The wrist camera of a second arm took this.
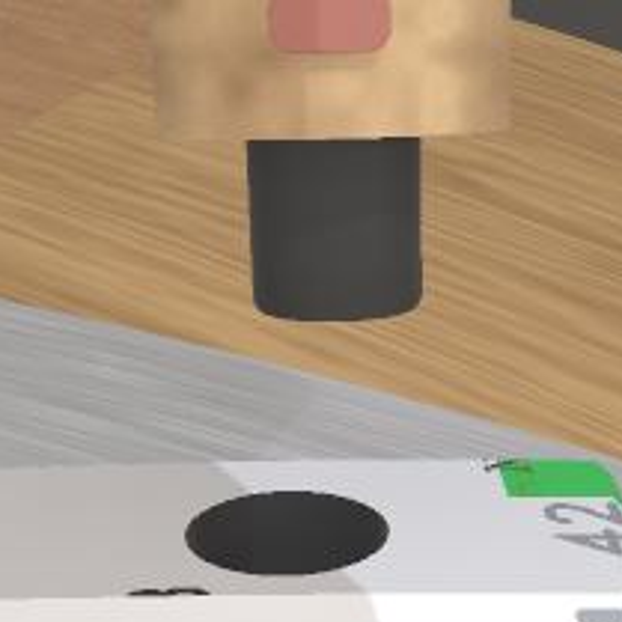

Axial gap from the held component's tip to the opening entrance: 11 mm
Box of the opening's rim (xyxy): [184, 491, 388, 576]
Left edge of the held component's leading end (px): (257, 307)
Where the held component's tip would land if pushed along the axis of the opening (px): (339, 466)
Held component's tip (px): (337, 304)

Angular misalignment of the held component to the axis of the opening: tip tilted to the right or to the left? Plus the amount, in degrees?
0.7 deg right
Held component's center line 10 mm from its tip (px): (333, 150)
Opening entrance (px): (286, 530)

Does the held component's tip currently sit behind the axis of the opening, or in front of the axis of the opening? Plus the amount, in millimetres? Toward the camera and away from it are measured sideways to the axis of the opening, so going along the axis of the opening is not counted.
10 mm behind
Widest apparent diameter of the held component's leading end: 160 px
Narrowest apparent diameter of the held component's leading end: 33 px
